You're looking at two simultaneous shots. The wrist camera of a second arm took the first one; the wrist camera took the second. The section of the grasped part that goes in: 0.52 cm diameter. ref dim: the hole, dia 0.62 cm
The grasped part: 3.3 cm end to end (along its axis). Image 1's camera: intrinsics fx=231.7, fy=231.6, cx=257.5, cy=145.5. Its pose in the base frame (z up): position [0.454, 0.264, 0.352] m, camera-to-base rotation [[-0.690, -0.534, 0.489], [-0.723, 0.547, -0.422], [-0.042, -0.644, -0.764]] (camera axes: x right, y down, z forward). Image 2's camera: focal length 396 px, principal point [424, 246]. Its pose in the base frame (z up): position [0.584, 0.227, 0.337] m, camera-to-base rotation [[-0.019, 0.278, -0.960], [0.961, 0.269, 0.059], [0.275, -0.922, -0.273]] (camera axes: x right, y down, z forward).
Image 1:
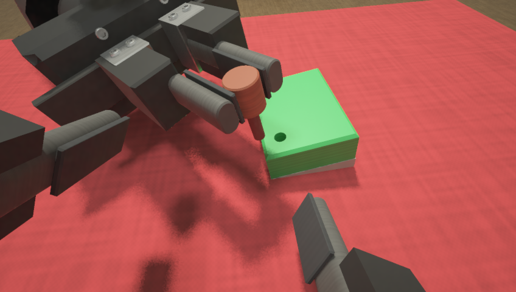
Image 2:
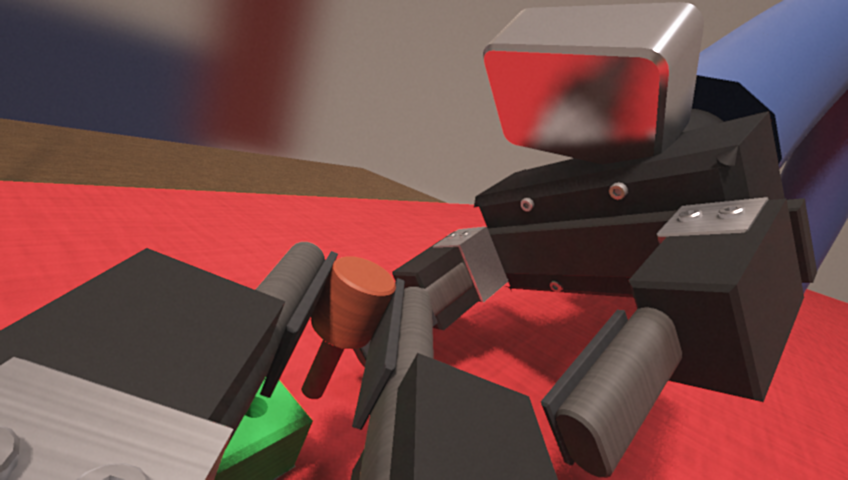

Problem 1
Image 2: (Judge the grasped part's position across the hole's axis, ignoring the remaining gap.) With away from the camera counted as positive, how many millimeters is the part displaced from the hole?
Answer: -2 mm
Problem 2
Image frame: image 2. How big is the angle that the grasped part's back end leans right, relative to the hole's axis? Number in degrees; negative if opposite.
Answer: +2
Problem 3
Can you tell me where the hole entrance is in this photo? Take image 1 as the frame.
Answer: [280, 137]
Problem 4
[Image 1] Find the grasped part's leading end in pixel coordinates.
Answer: [259, 136]
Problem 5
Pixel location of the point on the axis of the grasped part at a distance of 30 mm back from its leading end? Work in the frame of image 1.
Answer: [241, 83]
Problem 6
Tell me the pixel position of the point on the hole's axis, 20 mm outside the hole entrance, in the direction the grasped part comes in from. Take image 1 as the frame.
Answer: [274, 107]
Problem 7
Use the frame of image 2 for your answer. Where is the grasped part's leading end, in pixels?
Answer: [312, 390]
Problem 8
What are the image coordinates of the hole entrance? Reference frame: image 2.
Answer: [254, 406]
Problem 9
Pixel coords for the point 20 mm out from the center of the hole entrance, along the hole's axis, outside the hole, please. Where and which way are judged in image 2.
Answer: [276, 342]
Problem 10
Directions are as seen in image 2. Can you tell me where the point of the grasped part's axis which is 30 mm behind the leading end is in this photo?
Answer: [361, 284]
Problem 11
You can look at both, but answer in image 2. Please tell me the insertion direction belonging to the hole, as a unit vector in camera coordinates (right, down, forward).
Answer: [-0.40, 0.85, 0.35]
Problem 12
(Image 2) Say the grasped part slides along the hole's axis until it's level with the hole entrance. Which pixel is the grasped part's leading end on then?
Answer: [298, 424]
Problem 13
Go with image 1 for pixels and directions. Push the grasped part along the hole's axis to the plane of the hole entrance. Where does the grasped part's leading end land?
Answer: [264, 150]
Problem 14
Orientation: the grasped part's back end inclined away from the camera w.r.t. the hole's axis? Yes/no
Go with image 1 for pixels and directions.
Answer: No
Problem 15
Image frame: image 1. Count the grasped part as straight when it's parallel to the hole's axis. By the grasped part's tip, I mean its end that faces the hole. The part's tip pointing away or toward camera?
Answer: away
